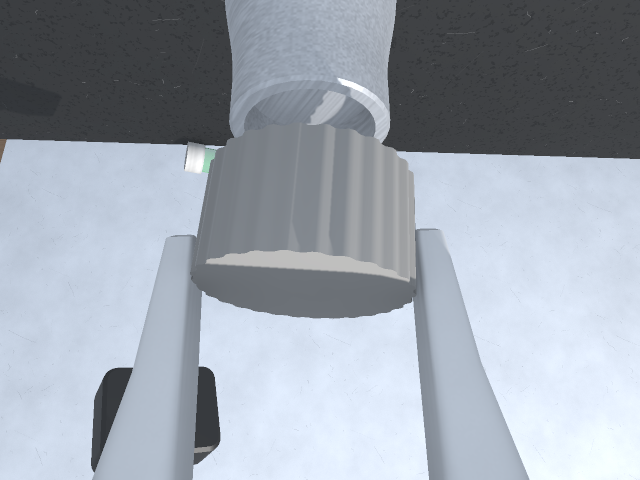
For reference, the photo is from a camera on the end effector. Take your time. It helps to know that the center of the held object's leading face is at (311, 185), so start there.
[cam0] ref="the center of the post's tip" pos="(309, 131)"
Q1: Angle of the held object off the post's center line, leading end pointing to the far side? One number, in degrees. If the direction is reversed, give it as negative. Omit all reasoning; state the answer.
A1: 3
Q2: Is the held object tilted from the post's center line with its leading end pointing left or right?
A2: Right
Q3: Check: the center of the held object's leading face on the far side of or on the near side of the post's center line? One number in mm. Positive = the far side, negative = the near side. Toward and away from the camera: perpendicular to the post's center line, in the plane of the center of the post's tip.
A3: -6
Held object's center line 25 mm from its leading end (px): (304, 277)
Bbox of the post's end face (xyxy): [232, 80, 387, 169]
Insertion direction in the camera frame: [0.00, -0.94, 0.35]
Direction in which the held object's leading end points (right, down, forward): [0.06, -0.92, 0.39]
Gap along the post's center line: 21 mm
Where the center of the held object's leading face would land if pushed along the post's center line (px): (312, 118)
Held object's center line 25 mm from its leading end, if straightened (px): (311, 279)
